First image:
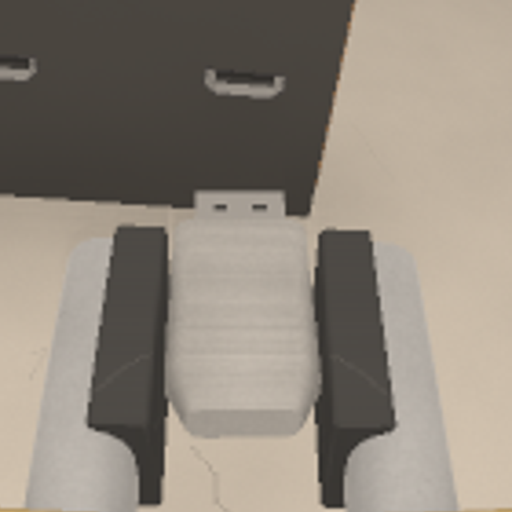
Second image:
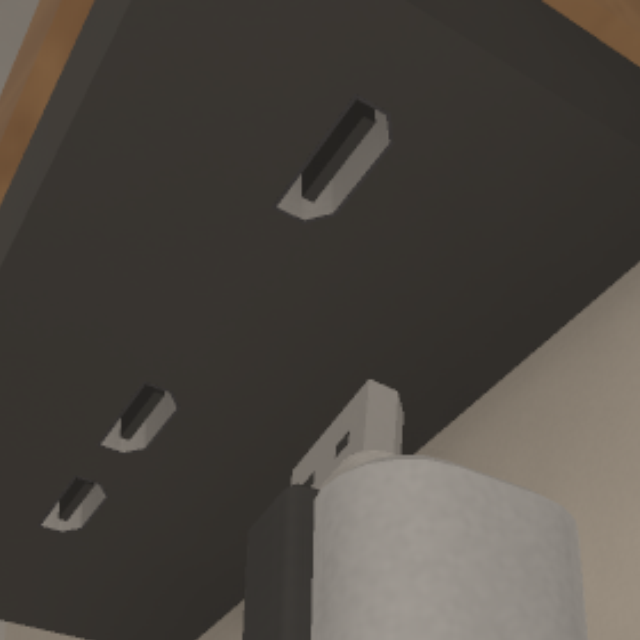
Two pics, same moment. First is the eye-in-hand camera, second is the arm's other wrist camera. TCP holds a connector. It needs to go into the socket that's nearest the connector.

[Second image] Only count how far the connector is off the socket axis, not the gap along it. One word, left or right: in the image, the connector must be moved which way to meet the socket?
left

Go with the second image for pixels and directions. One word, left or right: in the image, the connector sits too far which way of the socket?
right

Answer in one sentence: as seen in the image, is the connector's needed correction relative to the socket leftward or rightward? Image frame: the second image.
Its needed correction is leftward.

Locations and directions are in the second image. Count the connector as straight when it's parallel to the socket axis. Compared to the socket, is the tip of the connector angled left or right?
Right.

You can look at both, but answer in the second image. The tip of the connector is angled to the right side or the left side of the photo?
It is angled to the right side.

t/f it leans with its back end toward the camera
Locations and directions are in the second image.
true

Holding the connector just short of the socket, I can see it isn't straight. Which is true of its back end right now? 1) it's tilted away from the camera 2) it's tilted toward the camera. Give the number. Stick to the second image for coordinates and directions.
2

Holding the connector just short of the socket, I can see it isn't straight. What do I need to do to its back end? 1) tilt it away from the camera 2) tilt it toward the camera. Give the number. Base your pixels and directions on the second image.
1

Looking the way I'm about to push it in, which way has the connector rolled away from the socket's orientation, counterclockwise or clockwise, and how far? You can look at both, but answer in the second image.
Counterclockwise, 4.2°.
